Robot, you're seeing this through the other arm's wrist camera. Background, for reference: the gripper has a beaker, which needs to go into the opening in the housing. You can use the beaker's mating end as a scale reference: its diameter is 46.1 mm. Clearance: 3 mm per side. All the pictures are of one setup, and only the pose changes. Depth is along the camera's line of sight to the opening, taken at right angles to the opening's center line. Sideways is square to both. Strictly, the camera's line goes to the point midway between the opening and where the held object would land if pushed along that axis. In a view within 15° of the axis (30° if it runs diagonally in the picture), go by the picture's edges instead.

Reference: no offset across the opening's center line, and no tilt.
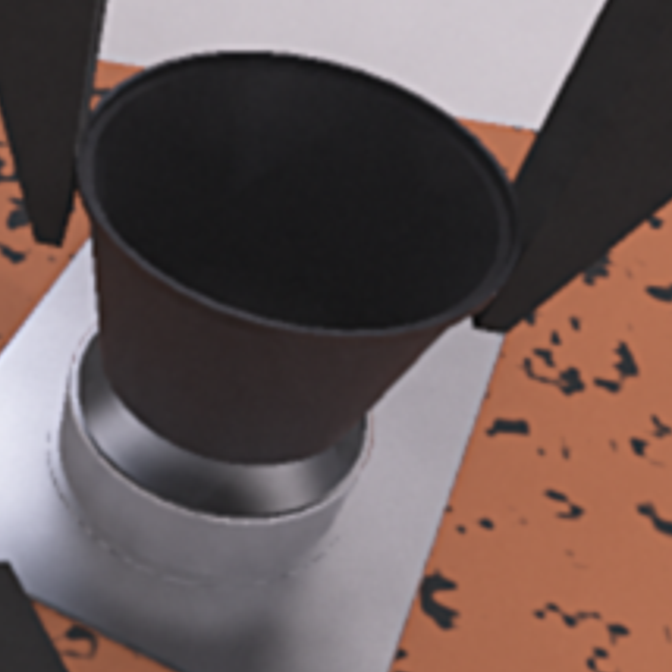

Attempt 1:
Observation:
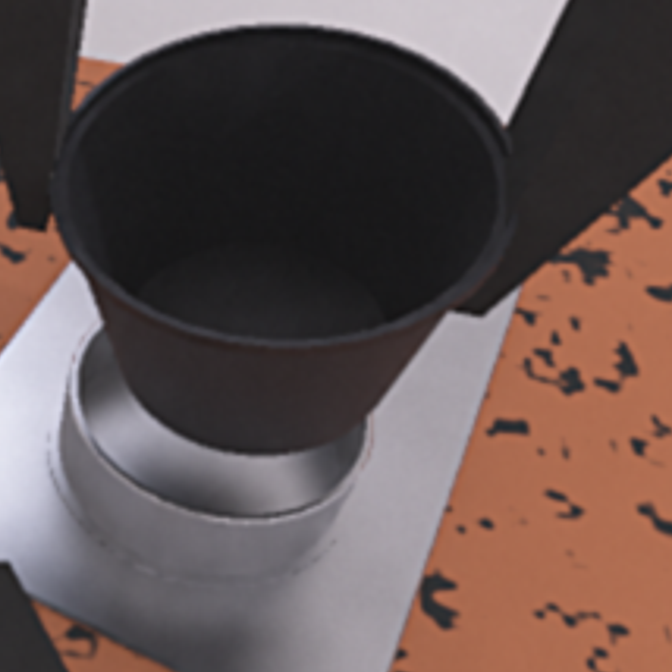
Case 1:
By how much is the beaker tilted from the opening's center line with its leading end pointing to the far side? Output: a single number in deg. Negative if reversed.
8
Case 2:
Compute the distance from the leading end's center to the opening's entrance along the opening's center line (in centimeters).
1.34 cm

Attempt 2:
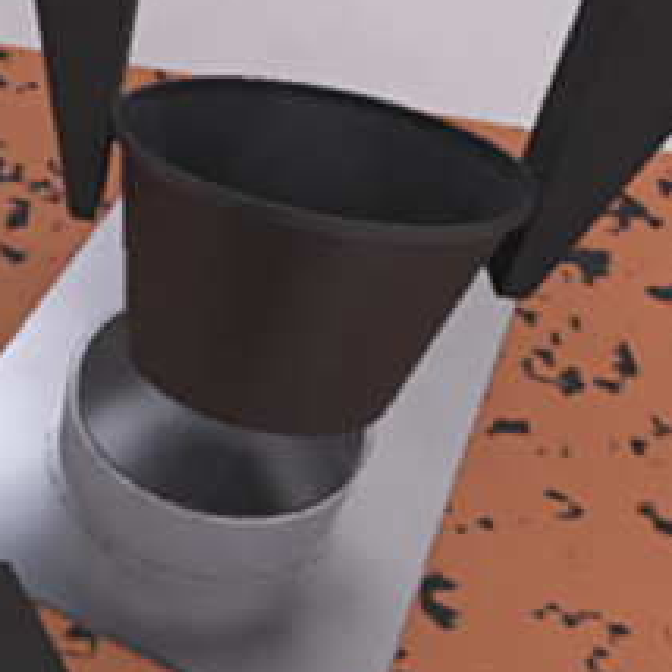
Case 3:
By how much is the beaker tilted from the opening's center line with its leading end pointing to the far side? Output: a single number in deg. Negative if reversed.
-17
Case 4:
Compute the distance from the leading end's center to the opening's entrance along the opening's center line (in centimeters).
0.86 cm

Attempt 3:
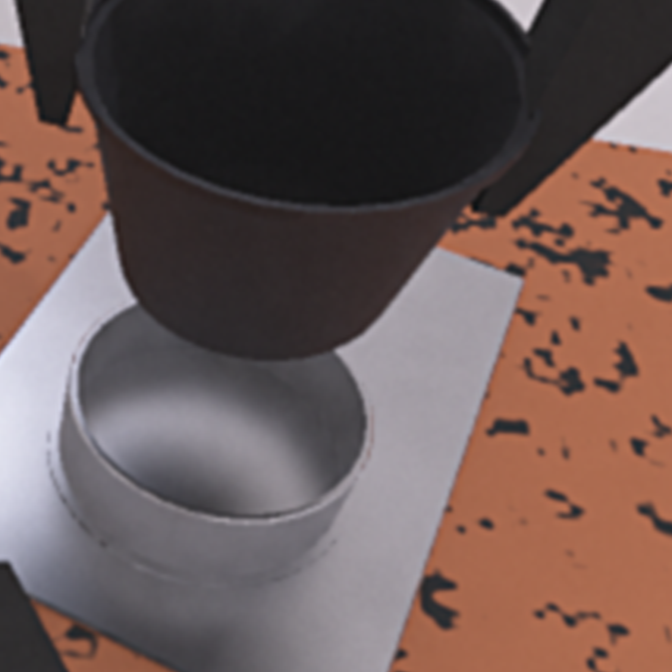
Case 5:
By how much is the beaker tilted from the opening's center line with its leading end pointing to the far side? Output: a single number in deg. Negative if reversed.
4
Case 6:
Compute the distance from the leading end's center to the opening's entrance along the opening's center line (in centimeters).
2.31 cm

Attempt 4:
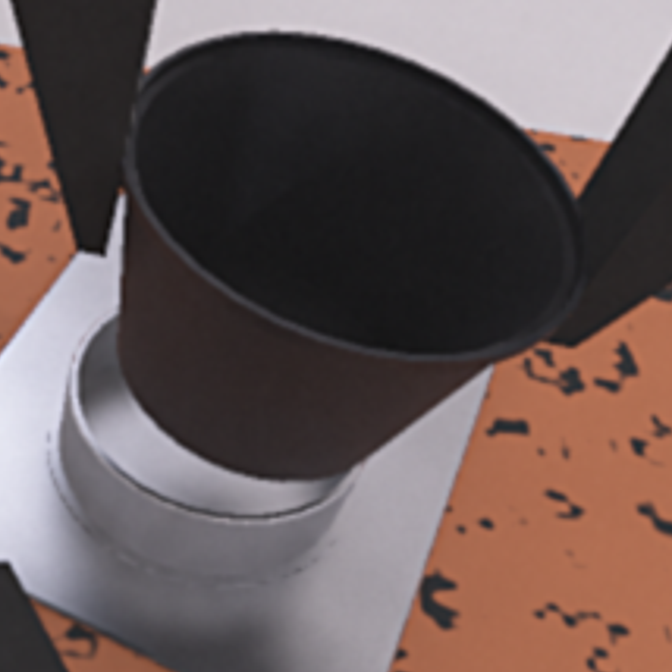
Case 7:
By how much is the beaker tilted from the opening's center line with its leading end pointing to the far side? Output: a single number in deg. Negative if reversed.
1
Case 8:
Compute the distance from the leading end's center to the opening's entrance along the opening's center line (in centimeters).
1.73 cm

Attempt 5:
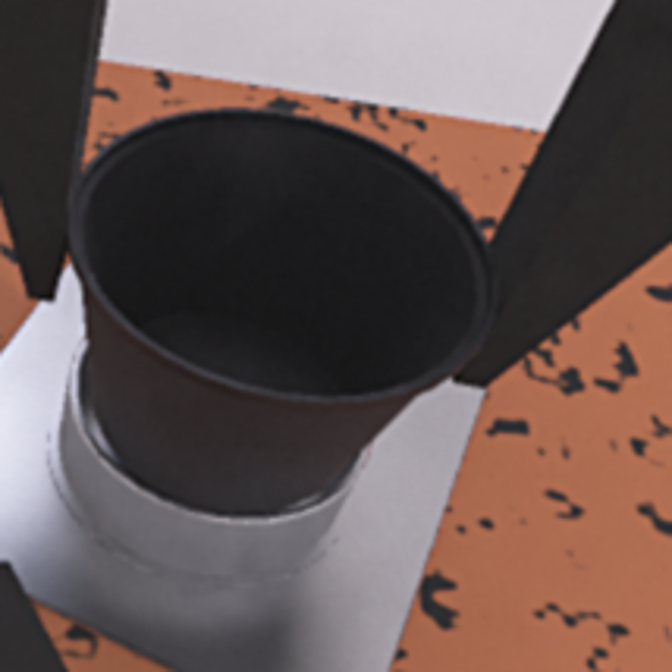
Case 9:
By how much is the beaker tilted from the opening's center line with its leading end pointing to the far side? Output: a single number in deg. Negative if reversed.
0
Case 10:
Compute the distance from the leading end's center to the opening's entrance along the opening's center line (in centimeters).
0.03 cm

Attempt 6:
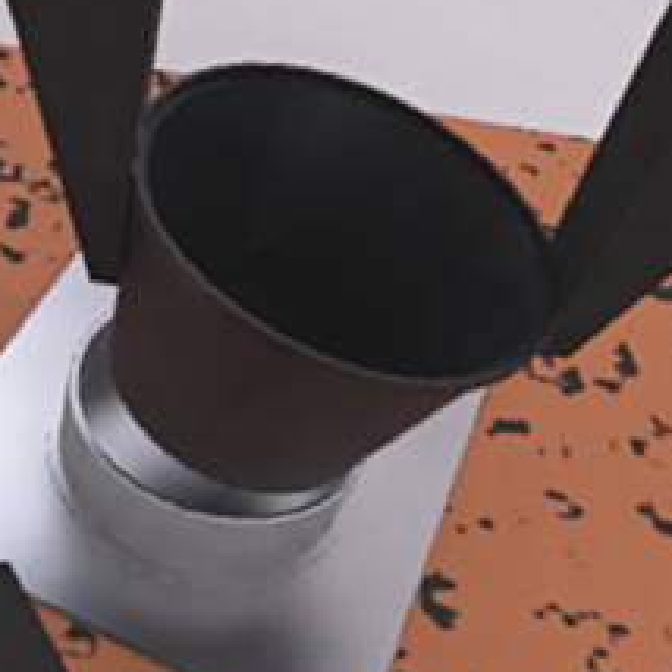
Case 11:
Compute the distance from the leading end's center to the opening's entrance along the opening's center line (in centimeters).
1.02 cm
